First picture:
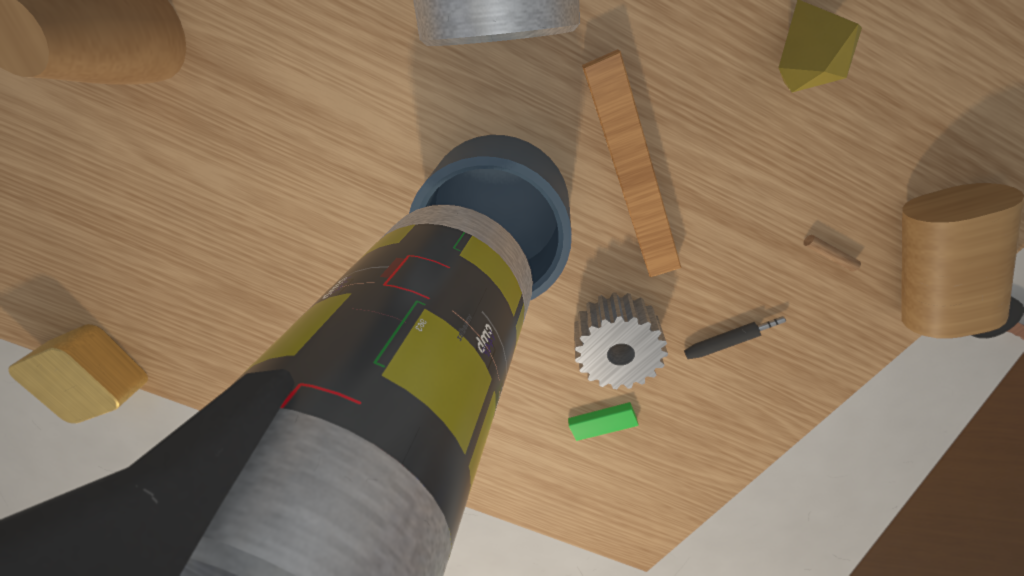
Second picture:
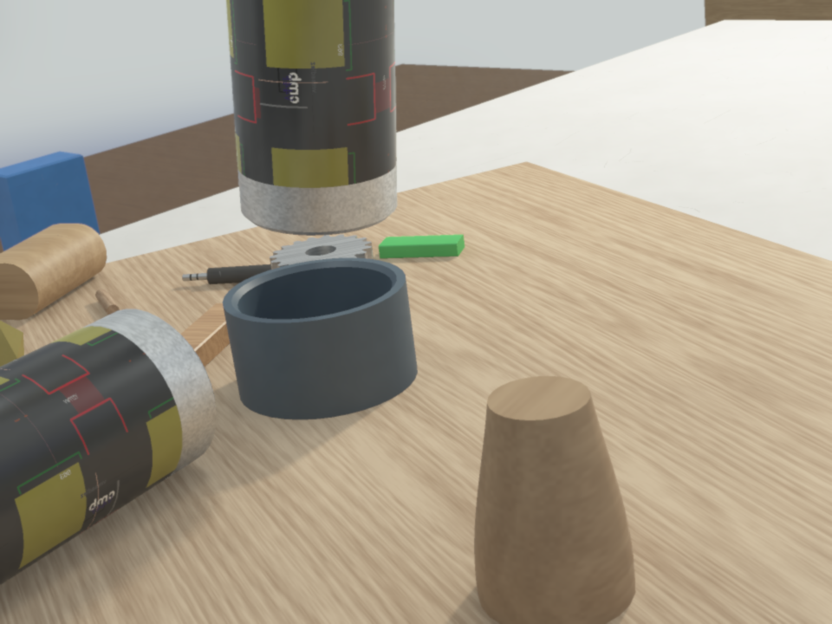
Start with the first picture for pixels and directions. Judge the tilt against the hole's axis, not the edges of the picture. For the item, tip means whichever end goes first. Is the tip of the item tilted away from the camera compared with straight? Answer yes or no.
no
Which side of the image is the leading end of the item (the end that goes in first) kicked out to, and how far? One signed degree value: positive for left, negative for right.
-6°
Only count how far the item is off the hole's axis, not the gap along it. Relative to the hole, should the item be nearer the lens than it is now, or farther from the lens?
Nearer
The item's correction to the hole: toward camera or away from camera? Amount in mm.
Toward camera, 3.6 mm.
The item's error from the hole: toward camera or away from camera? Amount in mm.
Away from camera, 3.6 mm.
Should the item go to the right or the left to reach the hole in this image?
The right
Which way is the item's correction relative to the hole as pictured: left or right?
Right
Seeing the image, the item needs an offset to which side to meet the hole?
The right
